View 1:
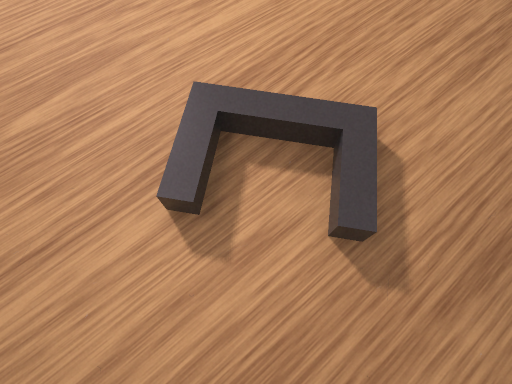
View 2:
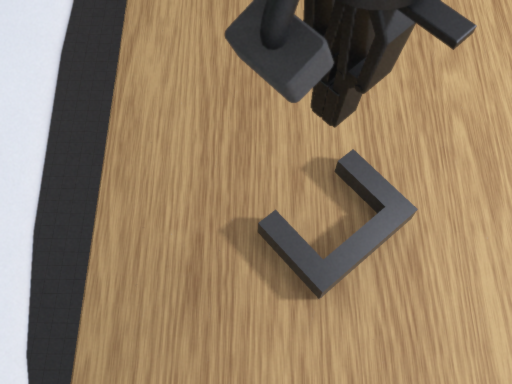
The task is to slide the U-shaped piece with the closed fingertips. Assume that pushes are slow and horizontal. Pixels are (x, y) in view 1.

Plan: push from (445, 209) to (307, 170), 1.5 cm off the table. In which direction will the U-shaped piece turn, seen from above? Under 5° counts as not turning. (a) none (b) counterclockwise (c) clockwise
c
